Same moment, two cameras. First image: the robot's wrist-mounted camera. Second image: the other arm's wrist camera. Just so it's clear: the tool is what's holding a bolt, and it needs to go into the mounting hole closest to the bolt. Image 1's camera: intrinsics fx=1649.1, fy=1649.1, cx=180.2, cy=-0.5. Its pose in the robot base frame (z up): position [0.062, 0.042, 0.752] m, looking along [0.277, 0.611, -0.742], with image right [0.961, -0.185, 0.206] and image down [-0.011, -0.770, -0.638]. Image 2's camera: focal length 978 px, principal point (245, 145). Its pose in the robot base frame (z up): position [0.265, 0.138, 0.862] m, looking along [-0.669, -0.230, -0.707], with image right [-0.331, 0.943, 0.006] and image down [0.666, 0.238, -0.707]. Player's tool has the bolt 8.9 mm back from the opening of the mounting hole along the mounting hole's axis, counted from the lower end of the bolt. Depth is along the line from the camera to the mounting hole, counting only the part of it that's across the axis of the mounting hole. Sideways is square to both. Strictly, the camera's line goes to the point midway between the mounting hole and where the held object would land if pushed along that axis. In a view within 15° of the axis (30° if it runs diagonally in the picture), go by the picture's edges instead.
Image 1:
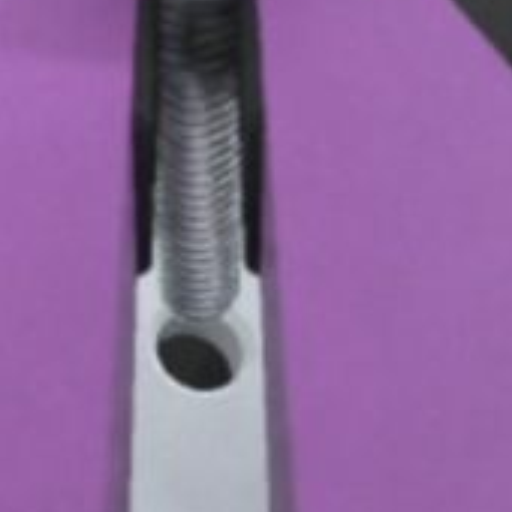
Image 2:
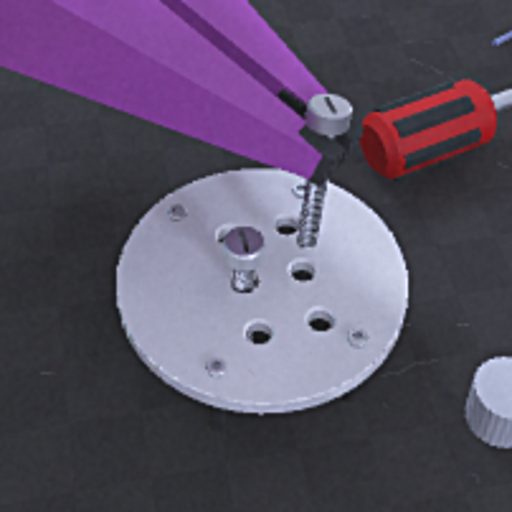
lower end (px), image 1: (199, 289)
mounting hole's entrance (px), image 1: (202, 345)
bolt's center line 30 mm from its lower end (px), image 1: (198, 29)
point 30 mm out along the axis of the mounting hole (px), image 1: (304, 115)
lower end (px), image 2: (306, 243)
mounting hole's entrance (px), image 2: (302, 269)
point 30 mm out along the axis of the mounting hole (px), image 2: (308, 198)
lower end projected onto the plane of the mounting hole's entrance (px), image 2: (304, 263)
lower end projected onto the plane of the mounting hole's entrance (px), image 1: (174, 349)
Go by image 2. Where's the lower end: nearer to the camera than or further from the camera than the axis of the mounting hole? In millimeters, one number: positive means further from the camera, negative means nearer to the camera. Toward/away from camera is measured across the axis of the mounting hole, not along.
2.2
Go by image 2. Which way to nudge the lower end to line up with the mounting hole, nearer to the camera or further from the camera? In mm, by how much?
nearer, 2.2 mm
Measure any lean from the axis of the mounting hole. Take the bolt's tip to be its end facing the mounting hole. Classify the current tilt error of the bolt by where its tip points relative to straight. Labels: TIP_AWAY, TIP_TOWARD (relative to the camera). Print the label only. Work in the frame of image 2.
TIP_TOWARD
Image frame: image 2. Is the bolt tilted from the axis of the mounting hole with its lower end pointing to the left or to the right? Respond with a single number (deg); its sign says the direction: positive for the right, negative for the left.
-4.2
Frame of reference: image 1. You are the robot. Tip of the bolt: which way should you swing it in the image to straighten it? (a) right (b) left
b
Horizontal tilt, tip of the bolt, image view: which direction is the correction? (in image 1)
Left
